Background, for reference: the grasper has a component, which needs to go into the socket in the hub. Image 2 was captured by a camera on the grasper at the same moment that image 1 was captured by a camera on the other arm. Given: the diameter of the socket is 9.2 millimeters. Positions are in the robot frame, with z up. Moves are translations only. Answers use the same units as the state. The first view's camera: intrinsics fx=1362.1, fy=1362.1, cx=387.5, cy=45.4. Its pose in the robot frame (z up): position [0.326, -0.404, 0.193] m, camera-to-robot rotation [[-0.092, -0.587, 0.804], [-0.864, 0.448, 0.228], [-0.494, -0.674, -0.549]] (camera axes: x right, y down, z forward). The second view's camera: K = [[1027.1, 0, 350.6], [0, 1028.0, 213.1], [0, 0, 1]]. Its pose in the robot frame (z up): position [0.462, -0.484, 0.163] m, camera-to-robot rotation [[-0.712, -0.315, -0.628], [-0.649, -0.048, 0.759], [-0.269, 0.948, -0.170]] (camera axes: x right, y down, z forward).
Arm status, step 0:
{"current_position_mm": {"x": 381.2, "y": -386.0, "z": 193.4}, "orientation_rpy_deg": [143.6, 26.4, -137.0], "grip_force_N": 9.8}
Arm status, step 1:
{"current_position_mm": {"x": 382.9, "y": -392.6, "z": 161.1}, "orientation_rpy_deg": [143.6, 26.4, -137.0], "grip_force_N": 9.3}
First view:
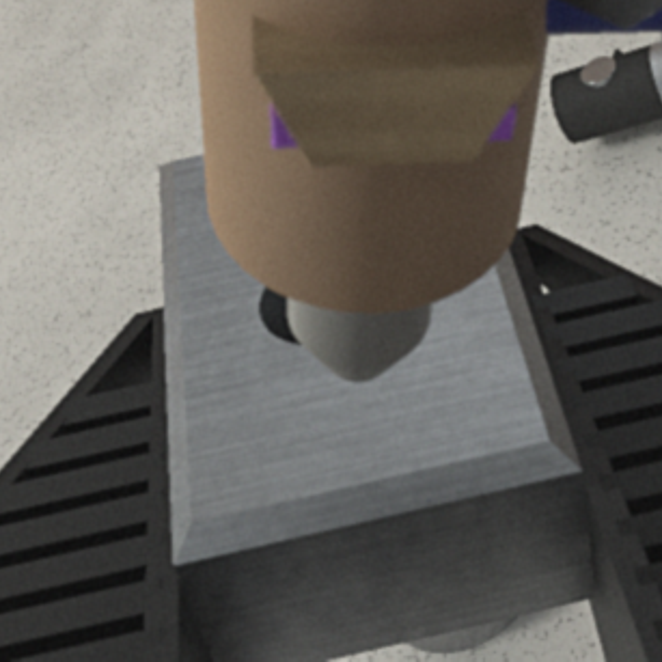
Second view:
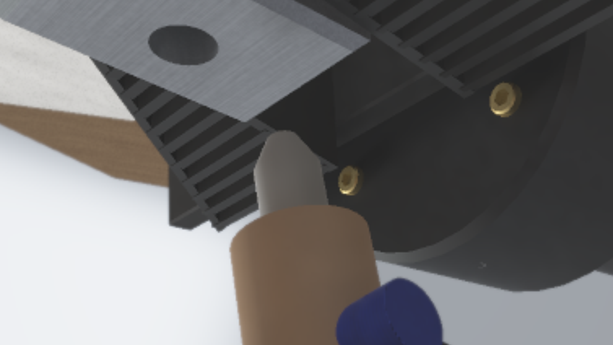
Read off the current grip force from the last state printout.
9.3 N

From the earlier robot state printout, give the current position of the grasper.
{"x": 382.9, "y": -392.6, "z": 161.1}
